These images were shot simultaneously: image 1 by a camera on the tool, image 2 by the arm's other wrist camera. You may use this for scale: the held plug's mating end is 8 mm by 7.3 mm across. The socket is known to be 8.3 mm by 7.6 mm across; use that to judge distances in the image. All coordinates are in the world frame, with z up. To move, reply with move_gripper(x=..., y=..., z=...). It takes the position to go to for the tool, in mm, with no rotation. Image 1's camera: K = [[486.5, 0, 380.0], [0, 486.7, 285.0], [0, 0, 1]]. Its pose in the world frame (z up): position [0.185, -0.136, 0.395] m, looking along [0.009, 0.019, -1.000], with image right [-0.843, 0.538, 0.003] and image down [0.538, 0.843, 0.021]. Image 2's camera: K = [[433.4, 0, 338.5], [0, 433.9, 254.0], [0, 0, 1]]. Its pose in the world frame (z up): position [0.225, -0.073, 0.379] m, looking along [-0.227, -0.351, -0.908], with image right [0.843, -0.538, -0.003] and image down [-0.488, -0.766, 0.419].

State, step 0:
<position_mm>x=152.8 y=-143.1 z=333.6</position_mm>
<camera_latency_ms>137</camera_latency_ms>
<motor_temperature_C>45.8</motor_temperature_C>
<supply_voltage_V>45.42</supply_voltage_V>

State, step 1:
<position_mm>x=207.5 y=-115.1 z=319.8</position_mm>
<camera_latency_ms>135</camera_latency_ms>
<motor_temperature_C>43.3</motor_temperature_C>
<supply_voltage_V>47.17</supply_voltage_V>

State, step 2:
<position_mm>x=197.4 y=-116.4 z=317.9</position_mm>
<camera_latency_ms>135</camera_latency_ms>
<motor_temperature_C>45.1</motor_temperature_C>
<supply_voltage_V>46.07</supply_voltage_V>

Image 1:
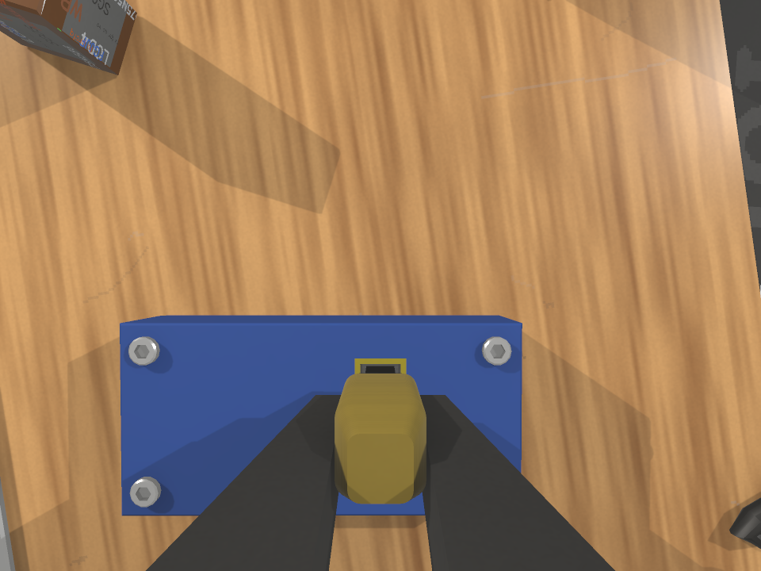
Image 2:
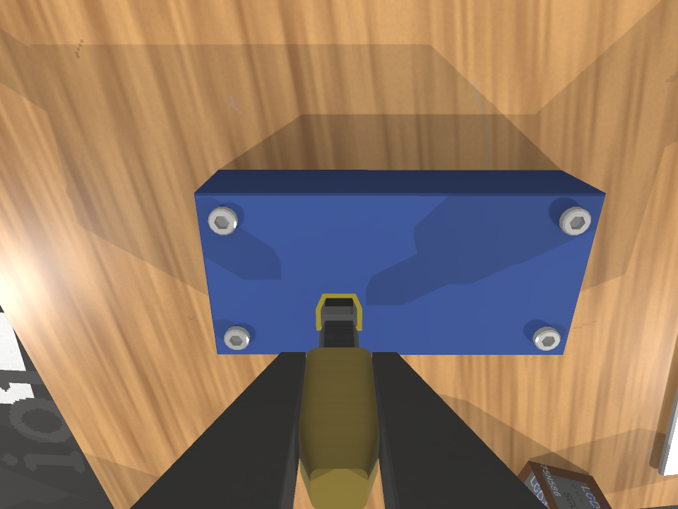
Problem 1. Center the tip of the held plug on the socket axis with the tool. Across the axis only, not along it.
move_gripper(x=197.4, y=-116.4, z=317.9)
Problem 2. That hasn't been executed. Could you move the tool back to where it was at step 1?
move_gripper(x=207.5, y=-115.1, z=319.8)
